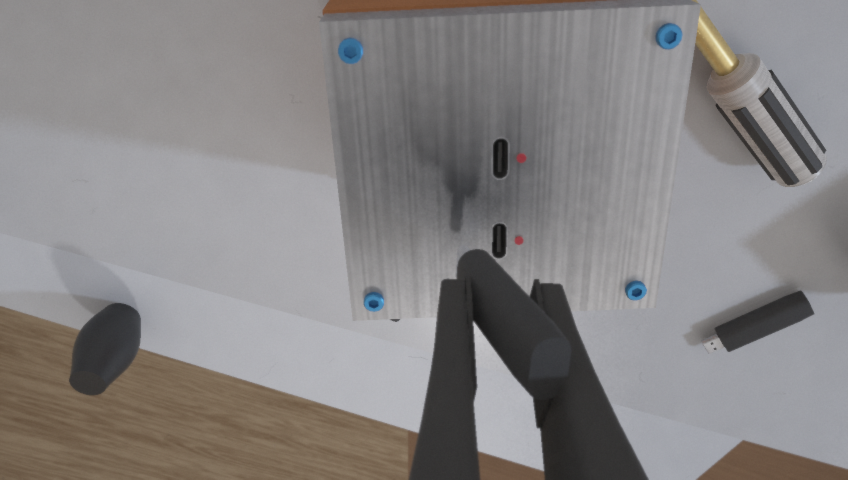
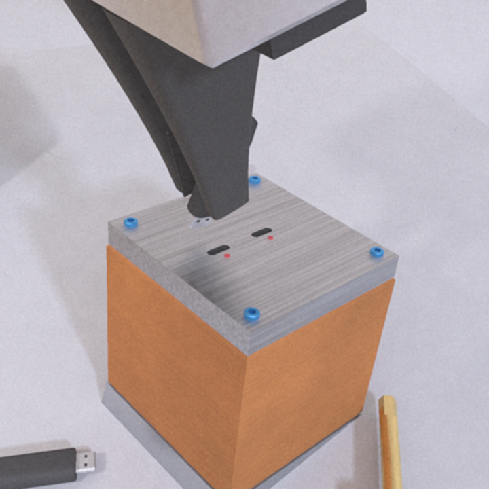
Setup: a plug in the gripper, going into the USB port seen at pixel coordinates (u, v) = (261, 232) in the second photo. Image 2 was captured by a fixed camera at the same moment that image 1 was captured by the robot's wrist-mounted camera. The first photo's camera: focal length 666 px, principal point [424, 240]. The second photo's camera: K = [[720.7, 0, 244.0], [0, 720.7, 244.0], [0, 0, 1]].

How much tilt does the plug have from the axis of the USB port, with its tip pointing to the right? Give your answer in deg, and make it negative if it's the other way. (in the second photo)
-14

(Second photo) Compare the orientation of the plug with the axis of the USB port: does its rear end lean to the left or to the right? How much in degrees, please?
14° right
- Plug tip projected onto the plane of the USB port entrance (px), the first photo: [459, 249]
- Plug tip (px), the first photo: [461, 262]
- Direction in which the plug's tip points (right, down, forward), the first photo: [-0.28, -0.37, 0.88]

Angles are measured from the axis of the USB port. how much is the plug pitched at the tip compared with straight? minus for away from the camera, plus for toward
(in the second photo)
-8°

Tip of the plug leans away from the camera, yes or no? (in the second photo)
Yes
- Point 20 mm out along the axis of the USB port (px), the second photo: [268, 181]
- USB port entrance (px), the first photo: [500, 158]
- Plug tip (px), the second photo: [198, 225]
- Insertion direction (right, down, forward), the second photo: [-0.09, 0.84, 0.54]

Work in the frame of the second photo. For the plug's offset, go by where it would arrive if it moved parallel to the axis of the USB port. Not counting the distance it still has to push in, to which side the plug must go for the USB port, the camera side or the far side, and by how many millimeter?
To the far side, 8.6 mm.

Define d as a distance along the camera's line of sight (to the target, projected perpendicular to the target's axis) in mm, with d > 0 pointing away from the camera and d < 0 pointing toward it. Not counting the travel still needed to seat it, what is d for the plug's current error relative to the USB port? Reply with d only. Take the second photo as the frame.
-8.6
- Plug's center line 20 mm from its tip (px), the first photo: [496, 304]
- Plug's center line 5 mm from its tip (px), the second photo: [202, 214]
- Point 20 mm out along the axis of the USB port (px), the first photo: [513, 198]

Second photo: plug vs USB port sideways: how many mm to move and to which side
21.5 mm, right
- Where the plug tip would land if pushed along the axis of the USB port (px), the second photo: [197, 239]

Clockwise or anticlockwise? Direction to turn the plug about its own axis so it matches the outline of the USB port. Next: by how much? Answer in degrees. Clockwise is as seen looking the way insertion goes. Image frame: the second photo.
6° anticlockwise

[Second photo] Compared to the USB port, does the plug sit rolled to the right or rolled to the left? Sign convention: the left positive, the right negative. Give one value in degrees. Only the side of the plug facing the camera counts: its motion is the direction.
6

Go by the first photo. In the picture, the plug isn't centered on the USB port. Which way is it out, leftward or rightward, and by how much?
Leftward, 12.5 mm

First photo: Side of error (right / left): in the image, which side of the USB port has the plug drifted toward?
Left

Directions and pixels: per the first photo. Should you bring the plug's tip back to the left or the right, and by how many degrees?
The right, 16°

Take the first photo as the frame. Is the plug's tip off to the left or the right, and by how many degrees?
The left, 16°
